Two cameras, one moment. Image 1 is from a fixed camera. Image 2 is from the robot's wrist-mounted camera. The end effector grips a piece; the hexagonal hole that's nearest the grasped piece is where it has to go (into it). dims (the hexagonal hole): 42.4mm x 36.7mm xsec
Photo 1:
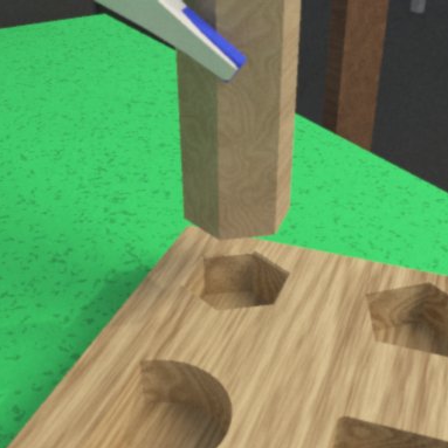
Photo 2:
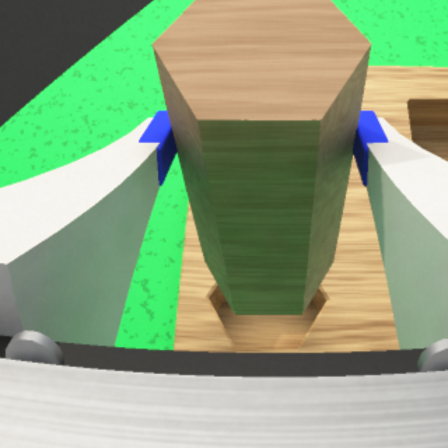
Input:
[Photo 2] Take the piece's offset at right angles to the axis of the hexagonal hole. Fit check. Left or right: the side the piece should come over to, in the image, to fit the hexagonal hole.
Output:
Left
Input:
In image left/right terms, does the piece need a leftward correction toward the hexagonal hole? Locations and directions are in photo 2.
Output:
Yes
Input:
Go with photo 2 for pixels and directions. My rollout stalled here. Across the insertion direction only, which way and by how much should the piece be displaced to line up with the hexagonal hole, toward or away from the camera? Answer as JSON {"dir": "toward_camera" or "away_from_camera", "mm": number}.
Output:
{"dir": "toward_camera", "mm": 0.7}
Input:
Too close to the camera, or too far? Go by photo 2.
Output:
Too far.
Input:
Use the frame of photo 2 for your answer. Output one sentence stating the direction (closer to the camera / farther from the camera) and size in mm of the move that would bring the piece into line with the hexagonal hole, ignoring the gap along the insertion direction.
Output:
Move it 0.7 mm closer to the camera.
